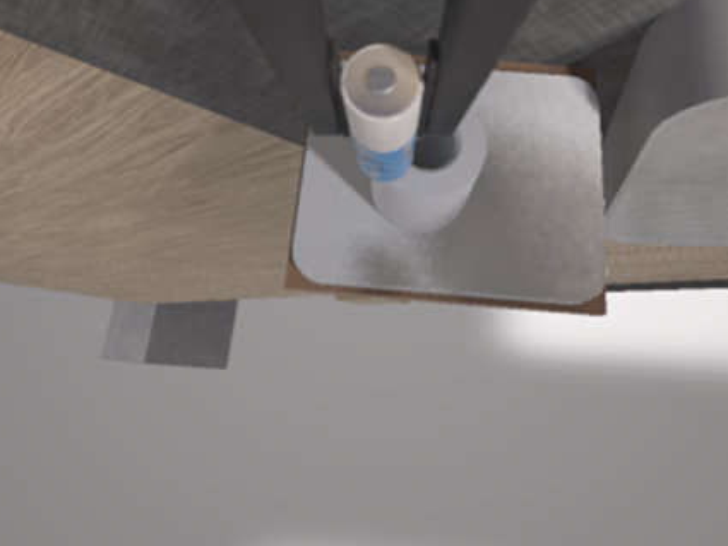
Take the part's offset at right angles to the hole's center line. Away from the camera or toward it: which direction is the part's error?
Toward the camera.
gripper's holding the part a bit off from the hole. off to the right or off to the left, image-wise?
to the left
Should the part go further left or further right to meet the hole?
right
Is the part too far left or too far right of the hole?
left
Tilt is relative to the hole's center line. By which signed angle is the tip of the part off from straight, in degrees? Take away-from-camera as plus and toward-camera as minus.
+8°
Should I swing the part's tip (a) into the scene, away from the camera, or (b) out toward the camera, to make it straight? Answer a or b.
b
